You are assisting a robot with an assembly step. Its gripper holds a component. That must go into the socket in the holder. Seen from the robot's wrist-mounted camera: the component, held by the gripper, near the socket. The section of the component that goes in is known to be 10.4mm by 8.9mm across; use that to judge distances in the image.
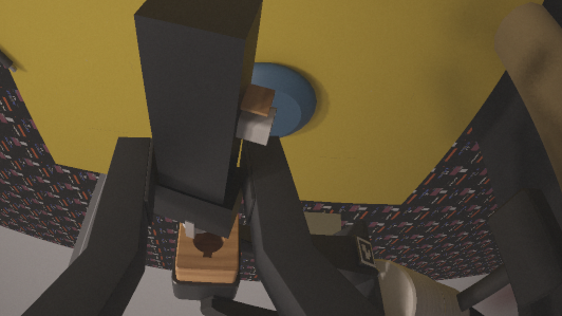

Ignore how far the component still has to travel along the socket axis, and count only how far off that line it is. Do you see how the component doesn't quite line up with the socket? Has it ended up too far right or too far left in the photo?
It's ended up too far left.
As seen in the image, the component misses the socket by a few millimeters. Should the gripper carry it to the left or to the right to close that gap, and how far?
To the right, 3.2 mm
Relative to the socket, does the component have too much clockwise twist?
Yes.
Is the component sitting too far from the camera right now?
Yes
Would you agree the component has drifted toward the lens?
No
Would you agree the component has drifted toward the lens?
No
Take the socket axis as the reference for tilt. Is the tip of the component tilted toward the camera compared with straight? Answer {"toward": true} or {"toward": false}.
{"toward": false}
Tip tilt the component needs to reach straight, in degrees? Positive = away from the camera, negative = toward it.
-8°
